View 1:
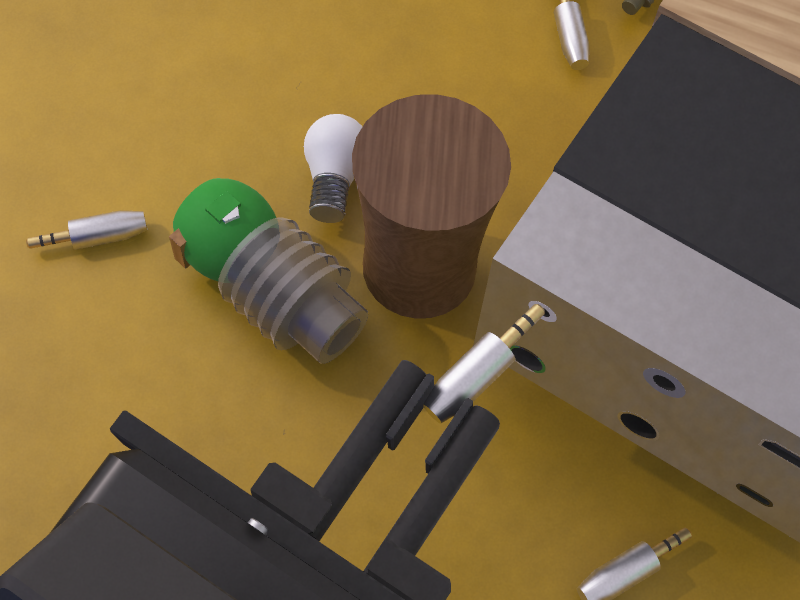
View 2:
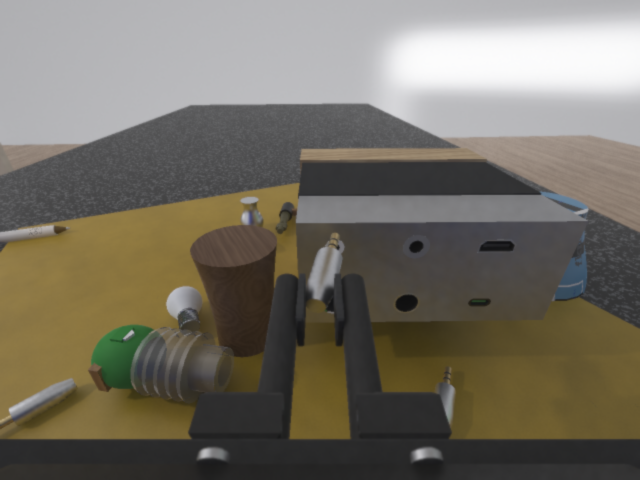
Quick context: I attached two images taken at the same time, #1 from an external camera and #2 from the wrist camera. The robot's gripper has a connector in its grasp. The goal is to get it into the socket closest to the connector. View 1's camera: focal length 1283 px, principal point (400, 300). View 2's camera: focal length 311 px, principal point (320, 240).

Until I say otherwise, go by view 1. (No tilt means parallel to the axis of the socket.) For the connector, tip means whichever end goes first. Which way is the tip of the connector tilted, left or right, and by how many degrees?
Right, 11.4 degrees

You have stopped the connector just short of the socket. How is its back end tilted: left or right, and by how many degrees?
Left, 11.4°

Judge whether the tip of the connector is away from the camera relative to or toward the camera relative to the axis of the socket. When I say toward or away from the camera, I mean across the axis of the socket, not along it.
Toward

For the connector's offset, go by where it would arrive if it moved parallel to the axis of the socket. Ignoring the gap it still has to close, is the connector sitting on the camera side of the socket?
Yes

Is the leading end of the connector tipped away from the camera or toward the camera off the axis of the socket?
Toward

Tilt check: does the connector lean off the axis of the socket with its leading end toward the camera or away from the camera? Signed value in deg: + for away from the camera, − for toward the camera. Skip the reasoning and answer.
-9.0

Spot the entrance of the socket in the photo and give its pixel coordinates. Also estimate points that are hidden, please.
(542, 311)

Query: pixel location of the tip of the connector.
(540, 307)

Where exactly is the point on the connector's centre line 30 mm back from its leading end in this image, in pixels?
(454, 391)

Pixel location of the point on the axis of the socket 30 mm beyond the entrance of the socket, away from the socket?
(480, 404)

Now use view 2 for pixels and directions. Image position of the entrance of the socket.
(334, 247)

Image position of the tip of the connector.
(335, 235)

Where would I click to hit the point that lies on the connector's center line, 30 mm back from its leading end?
(320, 288)

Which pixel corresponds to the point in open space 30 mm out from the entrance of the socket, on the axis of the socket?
(339, 292)

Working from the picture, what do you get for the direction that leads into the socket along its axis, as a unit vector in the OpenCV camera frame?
[-0.01, -0.49, 0.87]

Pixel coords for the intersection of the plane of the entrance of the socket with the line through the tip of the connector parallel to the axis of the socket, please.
(335, 232)

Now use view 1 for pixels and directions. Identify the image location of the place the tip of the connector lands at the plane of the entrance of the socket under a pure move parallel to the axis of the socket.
(546, 298)

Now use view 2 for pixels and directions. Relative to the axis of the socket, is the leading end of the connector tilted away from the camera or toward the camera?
Toward

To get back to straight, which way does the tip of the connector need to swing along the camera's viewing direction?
Away from the camera
